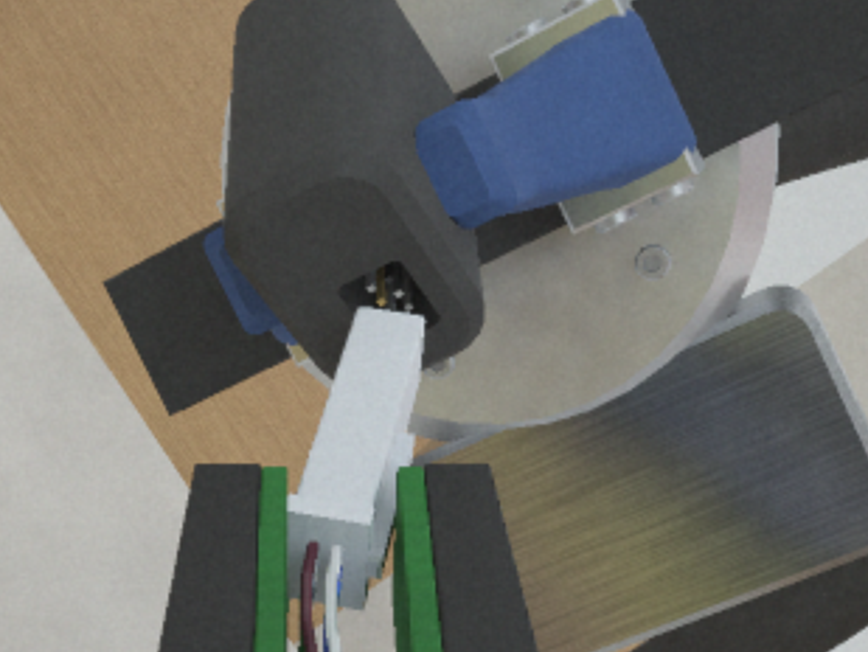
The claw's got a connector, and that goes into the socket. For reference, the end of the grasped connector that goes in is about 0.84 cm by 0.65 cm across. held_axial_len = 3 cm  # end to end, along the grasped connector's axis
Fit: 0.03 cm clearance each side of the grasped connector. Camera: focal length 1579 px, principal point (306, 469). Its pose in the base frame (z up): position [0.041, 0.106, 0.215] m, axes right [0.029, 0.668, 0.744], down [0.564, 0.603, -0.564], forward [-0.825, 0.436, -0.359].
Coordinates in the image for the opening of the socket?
(389, 305)
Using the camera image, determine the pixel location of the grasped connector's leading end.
(388, 345)
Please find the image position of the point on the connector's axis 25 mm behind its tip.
(336, 521)
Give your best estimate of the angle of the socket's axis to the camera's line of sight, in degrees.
38°
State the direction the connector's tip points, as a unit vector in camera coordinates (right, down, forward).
[0.21, -0.65, 0.73]
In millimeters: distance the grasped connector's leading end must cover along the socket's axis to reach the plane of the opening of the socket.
6.0 mm
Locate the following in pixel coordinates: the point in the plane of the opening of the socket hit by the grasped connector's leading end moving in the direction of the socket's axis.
(386, 306)
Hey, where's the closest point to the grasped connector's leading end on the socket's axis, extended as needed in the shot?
(392, 344)
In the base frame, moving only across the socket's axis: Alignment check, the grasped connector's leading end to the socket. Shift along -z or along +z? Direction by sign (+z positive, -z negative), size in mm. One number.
+0.3
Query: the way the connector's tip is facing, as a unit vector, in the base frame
[-0.96, 0.07, 0.26]
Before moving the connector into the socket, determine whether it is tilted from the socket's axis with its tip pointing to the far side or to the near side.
far side
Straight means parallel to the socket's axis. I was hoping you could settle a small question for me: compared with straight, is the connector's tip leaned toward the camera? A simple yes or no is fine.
No
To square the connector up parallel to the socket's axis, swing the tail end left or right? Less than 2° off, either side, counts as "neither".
right
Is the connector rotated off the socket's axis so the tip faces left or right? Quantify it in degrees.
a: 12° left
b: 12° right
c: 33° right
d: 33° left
b
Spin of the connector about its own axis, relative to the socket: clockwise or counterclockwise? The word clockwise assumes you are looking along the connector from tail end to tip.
clockwise
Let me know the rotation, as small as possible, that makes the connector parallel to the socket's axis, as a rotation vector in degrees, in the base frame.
[2, -8, 10]
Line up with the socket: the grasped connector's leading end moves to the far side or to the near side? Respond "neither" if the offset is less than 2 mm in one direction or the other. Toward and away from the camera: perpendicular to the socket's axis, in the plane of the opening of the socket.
neither
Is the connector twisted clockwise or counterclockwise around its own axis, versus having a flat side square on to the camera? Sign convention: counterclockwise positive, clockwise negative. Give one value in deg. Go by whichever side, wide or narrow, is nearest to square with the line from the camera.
+10
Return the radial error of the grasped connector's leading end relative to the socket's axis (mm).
0.3 mm
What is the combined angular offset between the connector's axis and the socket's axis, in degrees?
13°
